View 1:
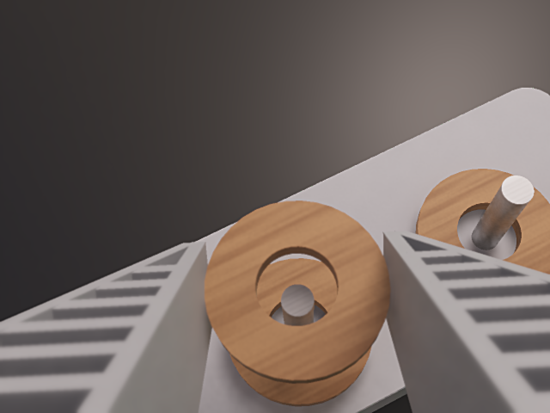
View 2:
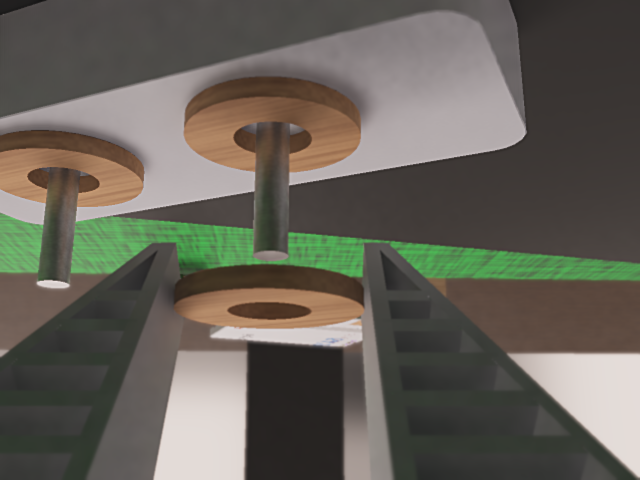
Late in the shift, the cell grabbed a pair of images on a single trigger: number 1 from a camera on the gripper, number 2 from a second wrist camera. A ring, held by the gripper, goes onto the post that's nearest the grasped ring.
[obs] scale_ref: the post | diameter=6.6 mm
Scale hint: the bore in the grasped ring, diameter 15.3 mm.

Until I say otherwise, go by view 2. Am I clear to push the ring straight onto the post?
Yes. It's lined up and straight, so guide it straight on.
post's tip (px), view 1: (297, 300)
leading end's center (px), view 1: (297, 291)
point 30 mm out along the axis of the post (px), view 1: (294, 247)
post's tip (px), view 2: (270, 256)
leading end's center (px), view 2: (270, 288)
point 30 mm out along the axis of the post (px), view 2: (267, 422)
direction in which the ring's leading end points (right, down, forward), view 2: [0.00, -0.96, 0.29]
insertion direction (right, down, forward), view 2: [0.00, -0.96, 0.29]
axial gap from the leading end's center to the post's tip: 6.3 mm
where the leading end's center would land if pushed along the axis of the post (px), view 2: (270, 255)
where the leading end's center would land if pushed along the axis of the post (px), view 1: (297, 300)
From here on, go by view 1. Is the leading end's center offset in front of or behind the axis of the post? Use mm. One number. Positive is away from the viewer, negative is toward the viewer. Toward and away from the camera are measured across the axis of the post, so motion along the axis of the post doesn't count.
-0.1
